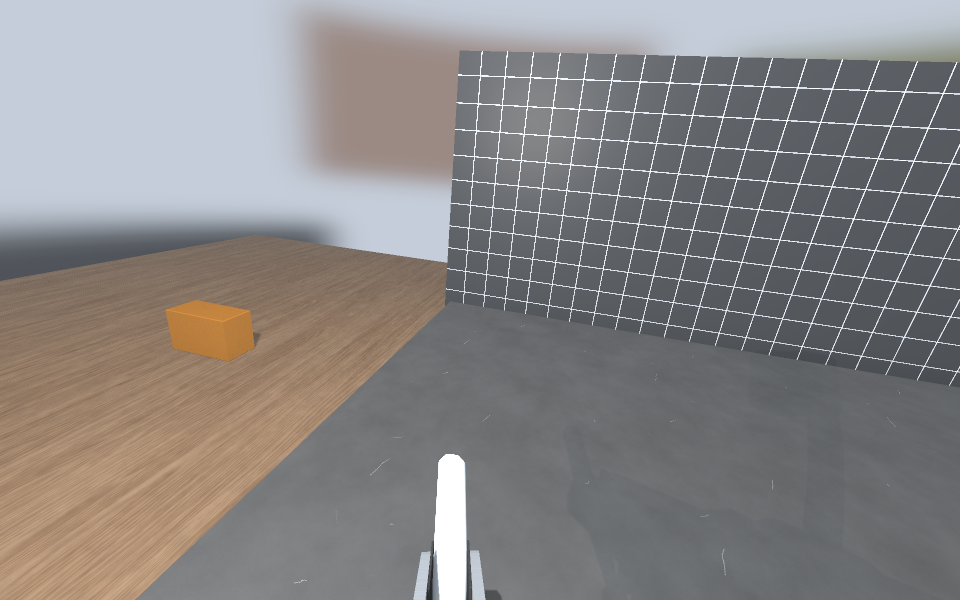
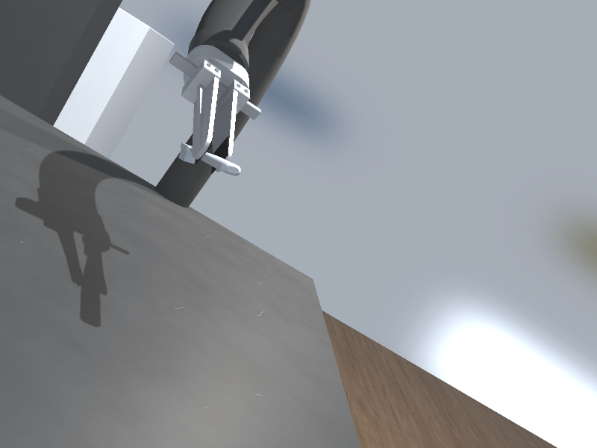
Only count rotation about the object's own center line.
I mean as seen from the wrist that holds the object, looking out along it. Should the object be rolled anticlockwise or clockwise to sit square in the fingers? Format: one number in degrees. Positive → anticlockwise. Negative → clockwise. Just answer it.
+14
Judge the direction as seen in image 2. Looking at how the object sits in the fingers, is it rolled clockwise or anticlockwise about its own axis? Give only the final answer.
anticlockwise
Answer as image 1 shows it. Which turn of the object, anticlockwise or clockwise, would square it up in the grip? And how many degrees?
anticlockwise, 14°
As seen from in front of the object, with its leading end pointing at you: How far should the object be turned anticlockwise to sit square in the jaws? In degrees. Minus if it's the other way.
-14
